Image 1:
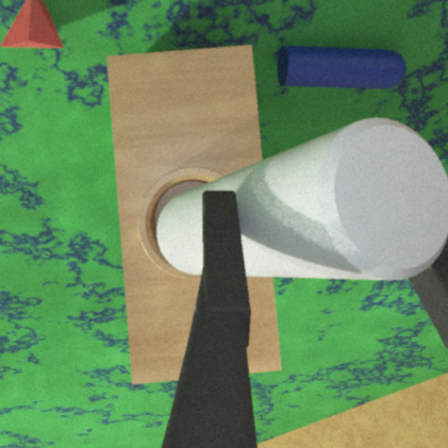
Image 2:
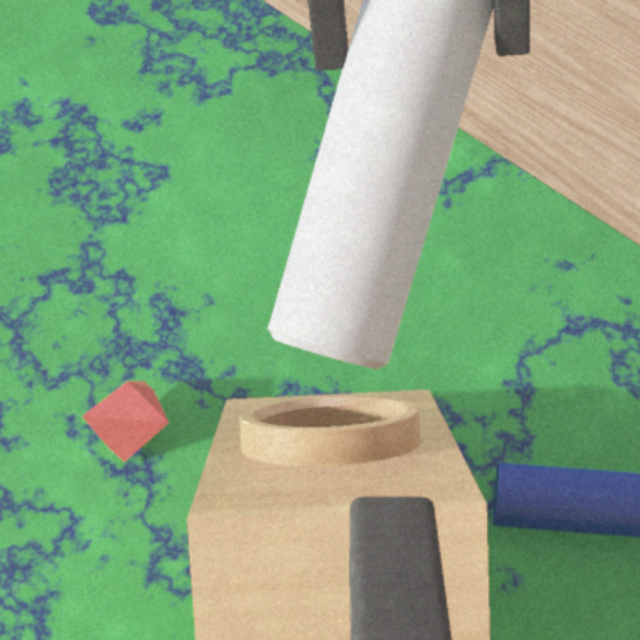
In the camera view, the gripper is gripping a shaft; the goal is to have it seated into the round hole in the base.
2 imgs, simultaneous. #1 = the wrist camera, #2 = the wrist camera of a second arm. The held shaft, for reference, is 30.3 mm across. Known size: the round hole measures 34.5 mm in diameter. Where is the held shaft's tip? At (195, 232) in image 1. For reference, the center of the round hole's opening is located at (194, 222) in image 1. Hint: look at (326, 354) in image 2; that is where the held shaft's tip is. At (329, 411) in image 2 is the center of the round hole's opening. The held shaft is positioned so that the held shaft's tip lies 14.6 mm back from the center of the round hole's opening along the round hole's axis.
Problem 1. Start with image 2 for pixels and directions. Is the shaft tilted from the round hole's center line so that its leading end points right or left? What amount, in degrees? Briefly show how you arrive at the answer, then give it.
Leading end at (326, 354)
50 mm back along its center line: (384, 153)
If it were straight, that would be at (316, 143)
The difference has a component of 68.8 px right
At about 4.21 px/mm, that's 68.8 / 4.21 = 16.3 mm
Its rear end leans asin(16.3 / 50) = 19° that way, so its leading end points left
Answer: Left, 19°
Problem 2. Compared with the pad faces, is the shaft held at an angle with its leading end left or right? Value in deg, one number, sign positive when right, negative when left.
-20
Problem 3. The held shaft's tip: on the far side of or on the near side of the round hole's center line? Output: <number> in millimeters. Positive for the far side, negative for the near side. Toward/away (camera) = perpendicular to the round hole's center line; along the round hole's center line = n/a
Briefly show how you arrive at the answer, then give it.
Leading end at (326, 354), round hole at (329, 411)
Gap along the axis ≈ 14.6 mm
Pushed straight in, it lands at (328, 413)
Its miss has a component of 2.0 px to the near side
Scale that way ≈ 0.77 px/mm
Offset = 2.0 / 0.77 = 2.6 mm
Answer: -2.6
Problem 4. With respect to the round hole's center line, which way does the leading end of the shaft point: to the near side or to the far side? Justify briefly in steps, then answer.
If it were straight, the shaft would be seen about 82° from end-on
It's seen about 88° from end-on
Its rear end leans 88 - 82 = 6° to the far side, so its leading end points to the near side
Answer: Near side
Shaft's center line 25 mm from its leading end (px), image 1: (221, 227)
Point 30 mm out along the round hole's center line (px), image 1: (195, 227)
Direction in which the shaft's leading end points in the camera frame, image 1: [-0.34, 0.18, 0.92]
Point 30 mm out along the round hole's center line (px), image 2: (323, 289)
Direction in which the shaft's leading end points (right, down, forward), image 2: [-0.28, 0.96, 0.09]
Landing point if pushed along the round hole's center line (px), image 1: (194, 229)
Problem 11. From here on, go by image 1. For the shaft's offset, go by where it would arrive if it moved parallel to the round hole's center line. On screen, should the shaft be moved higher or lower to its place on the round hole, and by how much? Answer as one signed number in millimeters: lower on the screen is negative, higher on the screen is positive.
+2.6 mm
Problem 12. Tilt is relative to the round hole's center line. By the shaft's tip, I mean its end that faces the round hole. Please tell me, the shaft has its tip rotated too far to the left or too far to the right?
Too far to the left.
